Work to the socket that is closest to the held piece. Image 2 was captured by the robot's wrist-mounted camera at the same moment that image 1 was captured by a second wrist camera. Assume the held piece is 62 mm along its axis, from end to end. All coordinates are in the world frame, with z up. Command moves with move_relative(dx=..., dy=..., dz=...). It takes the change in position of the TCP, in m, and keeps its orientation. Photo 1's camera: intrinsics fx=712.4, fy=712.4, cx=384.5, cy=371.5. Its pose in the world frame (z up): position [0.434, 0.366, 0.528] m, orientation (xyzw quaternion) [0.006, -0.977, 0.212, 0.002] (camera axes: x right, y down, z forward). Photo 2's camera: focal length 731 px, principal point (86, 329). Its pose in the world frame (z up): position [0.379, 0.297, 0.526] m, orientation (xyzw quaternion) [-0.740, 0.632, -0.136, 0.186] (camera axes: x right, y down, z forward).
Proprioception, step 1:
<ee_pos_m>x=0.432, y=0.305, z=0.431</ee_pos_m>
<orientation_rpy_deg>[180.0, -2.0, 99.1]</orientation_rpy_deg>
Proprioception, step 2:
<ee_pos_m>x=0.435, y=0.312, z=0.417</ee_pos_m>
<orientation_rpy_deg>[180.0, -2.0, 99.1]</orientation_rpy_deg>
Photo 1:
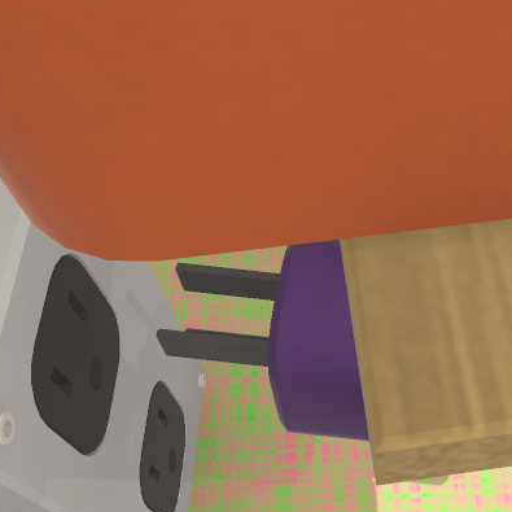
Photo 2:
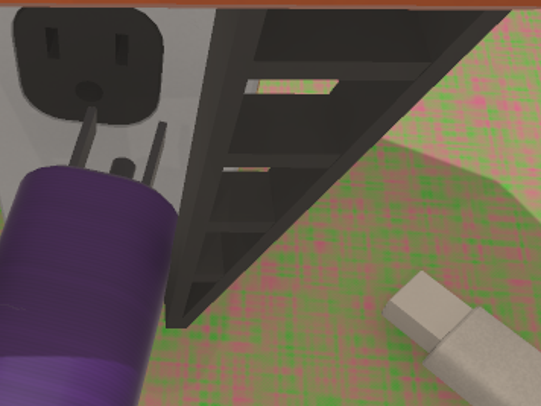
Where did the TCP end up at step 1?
x=0.432, y=0.305, z=0.431
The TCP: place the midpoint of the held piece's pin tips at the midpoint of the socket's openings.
move_relative(dx=0.013, dy=0.009, dz=0.005)
